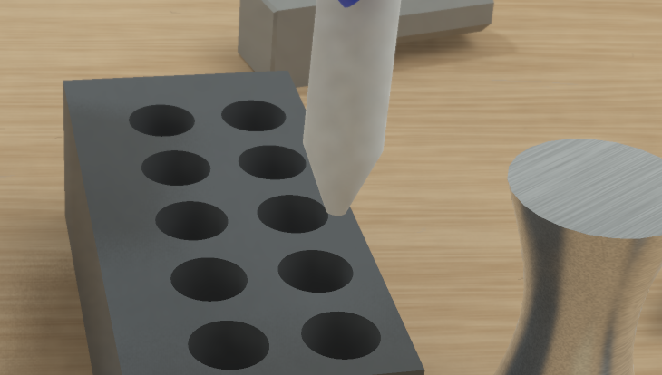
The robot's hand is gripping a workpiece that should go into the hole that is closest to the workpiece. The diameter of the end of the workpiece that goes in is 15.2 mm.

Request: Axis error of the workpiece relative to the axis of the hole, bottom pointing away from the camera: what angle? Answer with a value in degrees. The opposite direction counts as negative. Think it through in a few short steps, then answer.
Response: Bottom at (335, 211)
30 mm back along its center line: (351, 63)
If it were straight, that would be at (347, 72)
The difference has a component of 10.7 px farther from the camera
At about 2.47 px/mm, that's 10.7 / 2.47 = 4.3 mm
Its rear end leans asin(4.3 / 30) = 8° that way, so its bottom points closer to the camera
Answer: -8
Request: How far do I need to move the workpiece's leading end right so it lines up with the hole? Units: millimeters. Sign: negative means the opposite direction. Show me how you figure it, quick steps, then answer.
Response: Bottom at (335, 211), hole at (341, 334)
Gap along the axis ≈ 27.4 mm
Pushed straight in, it lands at (325, 327)
Its miss has a component of 15.8 px left
Scale that way ≈ 5.01 px/mm
Offset = 15.8 / 5.01 = 3.2 mm
Answer: 3.2
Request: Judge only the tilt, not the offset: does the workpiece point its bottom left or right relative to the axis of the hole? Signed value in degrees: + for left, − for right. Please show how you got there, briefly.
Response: Bottom at (335, 211)
30 mm back along its center line: (351, 63)
If it were straight, that would be at (347, 72)
The difference has a component of 3.1 px right
At about 5.46 px/mm, that's 3.1 / 5.46 = 0.6 mm
Its rear end leans asin(0.6 / 30) = 1° that way, so its bottom points left
Answer: 1
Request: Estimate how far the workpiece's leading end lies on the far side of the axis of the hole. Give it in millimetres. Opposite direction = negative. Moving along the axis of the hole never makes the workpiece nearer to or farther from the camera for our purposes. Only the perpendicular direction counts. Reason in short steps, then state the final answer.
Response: Bottom at (335, 211), hole at (341, 334)
Gap along the axis ≈ 27.4 mm
Pushed straight in, it lands at (325, 327)
Its miss has a component of 6.3 px farther from the camera
Scale that way ≈ 2.98 px/mm
Offset = 6.3 / 2.98 = 2.1 mm
Answer: 2.1
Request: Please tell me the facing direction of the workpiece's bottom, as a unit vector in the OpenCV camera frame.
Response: [-0.10, 0.92, 0.37]
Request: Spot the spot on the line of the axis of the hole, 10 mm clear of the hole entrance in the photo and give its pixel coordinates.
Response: (344, 293)
